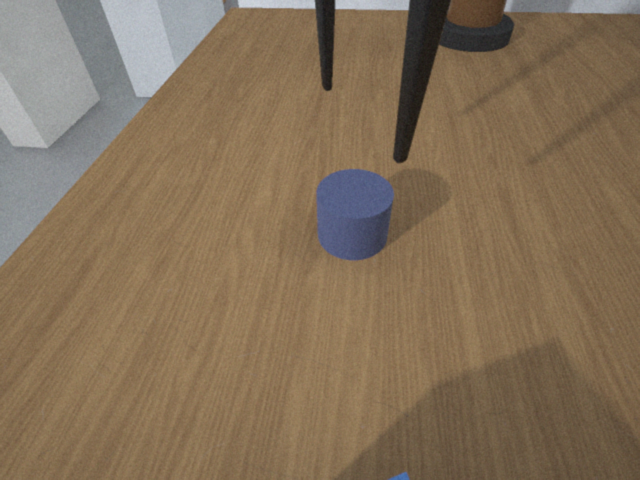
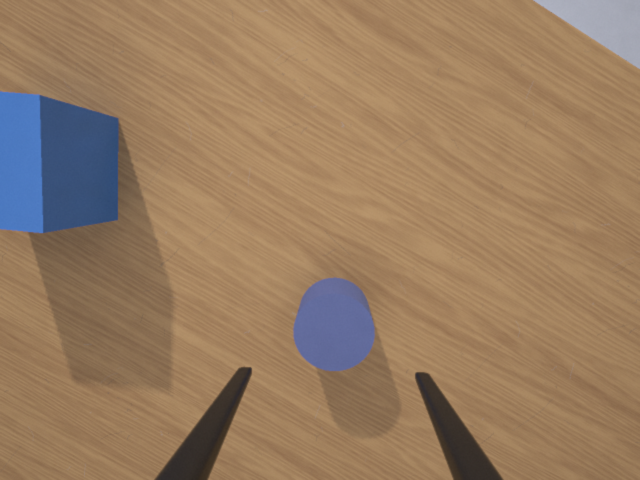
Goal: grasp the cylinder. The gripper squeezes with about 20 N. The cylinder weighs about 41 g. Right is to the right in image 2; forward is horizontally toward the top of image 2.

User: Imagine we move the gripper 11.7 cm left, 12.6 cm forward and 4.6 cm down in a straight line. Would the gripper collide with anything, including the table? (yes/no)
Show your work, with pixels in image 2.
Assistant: Path of the gripper's tip: (332, 373) to (94, 79)
Height above the table: 7.6 cm to 3.0 cm
After 13.0 cm, a finger hits the cube at (40, 140).
Answer: yes
